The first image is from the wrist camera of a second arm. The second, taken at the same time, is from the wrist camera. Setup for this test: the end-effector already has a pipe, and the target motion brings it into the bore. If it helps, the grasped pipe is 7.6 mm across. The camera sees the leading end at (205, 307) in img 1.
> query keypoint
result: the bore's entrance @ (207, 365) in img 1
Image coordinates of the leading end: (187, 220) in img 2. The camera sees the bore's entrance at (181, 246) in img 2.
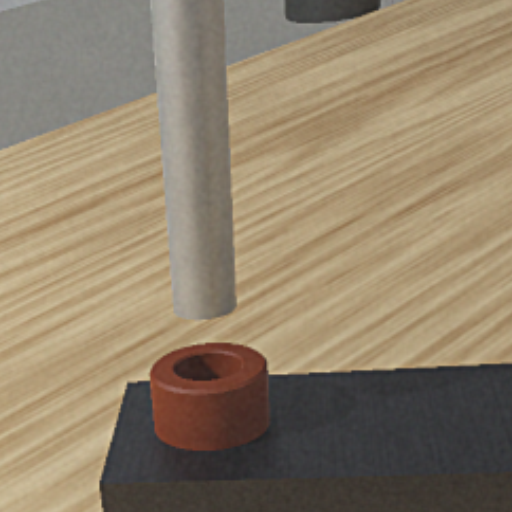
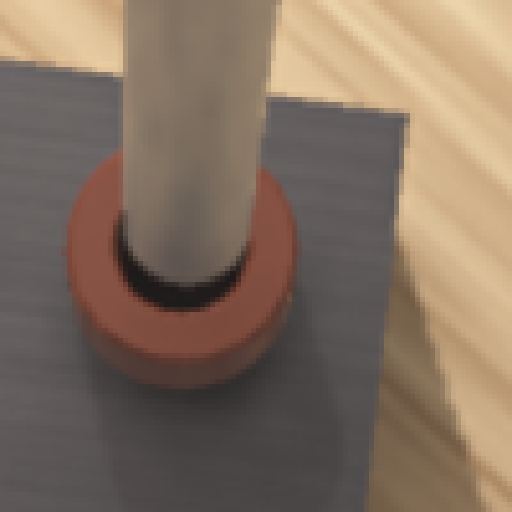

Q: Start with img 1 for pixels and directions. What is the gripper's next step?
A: It's lined up and straight, so guide it straight in.
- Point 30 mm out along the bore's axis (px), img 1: (191, 112)
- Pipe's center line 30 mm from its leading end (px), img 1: (189, 39)
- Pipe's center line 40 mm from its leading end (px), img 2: (198, 43)
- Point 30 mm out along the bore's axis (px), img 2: (187, 124)
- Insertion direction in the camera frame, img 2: [0.00, 0.39, 0.92]
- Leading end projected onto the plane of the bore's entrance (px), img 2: (185, 247)
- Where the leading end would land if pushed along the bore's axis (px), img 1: (208, 364)
